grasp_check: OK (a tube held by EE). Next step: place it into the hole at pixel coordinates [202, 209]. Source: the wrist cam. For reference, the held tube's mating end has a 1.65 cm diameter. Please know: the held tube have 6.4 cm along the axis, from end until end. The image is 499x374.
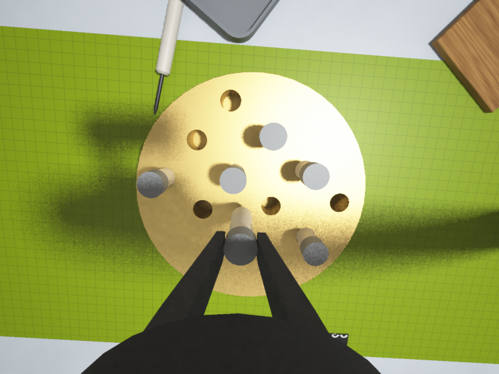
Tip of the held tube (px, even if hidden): (241, 216)
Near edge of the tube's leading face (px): (244, 207)
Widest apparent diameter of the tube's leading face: 18 px
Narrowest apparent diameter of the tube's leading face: 17 px
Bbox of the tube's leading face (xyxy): [232, 207, 250, 224]
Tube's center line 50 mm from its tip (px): (240, 240)
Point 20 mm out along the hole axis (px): (198, 216)
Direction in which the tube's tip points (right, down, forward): [-0.01, -0.20, 0.98]
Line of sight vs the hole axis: 18.5°
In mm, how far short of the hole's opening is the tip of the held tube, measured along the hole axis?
Can't tell exactly from this far: probably 0 to 24 mm. A closer look would settle it.
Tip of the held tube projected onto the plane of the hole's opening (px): (241, 210)
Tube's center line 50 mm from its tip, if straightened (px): (240, 240)
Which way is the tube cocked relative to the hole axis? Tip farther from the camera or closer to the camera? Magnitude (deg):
0.0°
